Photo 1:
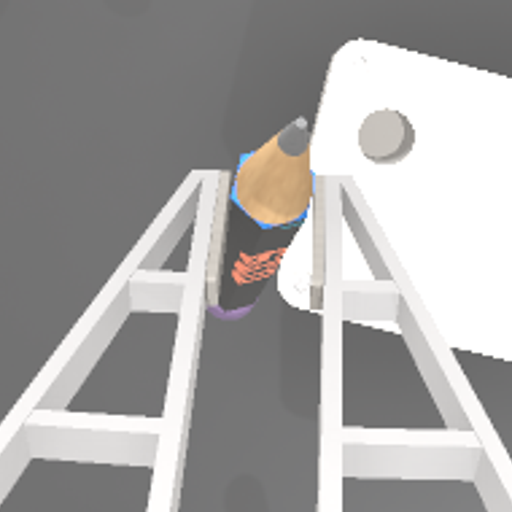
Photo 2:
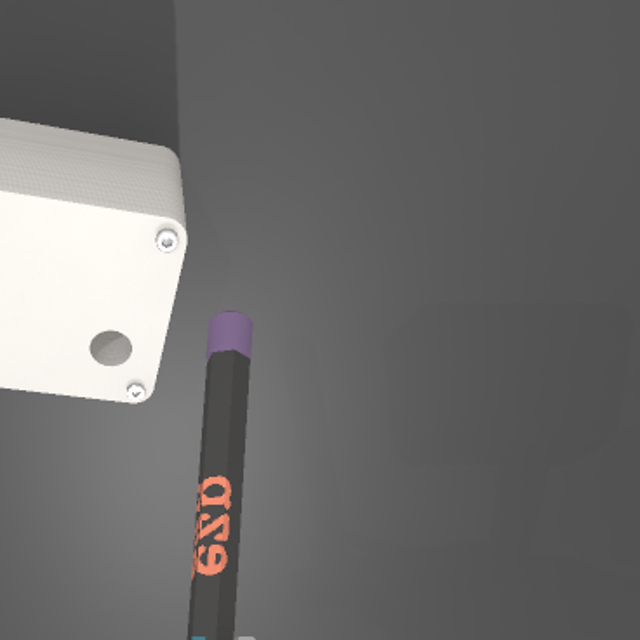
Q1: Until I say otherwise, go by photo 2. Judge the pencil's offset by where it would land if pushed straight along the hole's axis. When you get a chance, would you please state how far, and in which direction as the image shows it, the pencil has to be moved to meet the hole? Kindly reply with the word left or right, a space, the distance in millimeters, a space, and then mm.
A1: left 32.7 mm

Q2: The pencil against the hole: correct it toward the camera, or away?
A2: away

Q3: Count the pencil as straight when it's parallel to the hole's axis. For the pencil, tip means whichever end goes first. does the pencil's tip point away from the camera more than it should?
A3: no

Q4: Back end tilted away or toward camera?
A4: away

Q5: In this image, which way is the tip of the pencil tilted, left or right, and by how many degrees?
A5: Right, 7.7 degrees

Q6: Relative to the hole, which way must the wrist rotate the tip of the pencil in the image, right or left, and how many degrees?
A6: Left, 7.7 degrees

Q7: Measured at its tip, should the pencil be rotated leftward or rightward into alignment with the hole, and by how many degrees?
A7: Leftward, 7.7°
